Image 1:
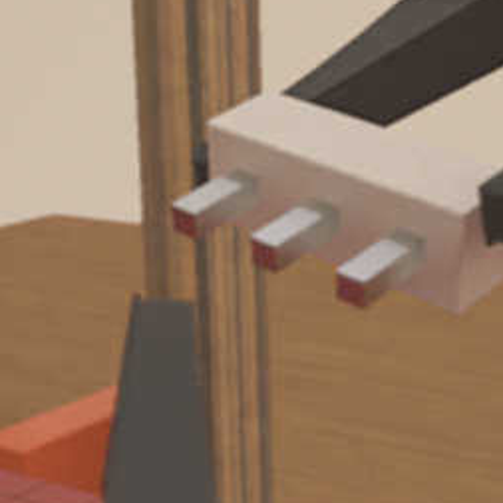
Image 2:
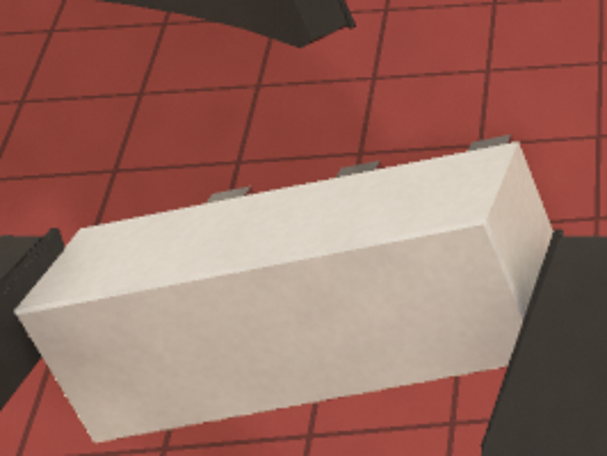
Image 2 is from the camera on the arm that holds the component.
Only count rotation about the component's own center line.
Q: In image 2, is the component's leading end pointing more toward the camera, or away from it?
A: Away
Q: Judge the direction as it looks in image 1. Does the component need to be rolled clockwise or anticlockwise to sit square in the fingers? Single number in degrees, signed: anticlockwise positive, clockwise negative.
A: 12.6
